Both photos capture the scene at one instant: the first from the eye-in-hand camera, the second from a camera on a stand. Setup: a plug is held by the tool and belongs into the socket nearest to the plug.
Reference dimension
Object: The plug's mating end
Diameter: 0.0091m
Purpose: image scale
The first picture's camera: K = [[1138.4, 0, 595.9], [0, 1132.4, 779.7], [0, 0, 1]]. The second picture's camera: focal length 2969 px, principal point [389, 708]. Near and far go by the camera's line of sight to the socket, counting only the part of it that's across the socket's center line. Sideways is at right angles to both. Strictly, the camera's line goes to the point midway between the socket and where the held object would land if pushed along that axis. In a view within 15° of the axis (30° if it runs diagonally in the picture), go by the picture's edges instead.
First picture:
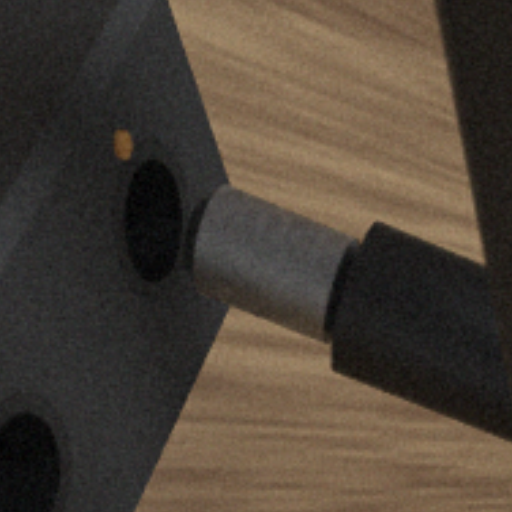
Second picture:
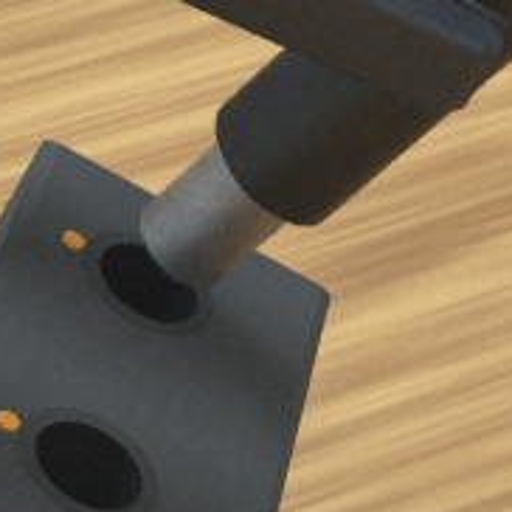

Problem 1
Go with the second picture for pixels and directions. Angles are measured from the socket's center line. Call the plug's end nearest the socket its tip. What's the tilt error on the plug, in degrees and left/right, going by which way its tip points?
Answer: 13° left
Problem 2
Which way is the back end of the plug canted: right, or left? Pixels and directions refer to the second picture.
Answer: It's canted right.
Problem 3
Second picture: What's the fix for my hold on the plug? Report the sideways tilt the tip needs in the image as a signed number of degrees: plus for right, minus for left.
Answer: 13°
